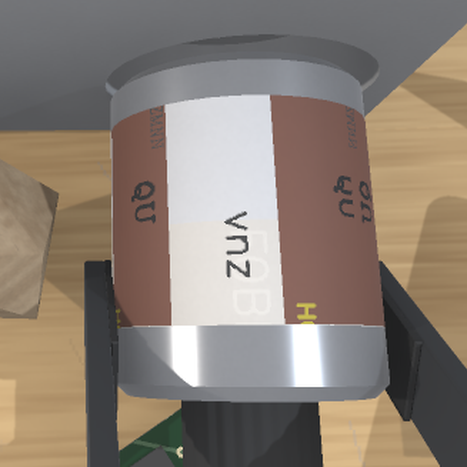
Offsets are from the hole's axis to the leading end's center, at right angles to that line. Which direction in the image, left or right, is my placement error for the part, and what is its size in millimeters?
Left, 1.1 mm
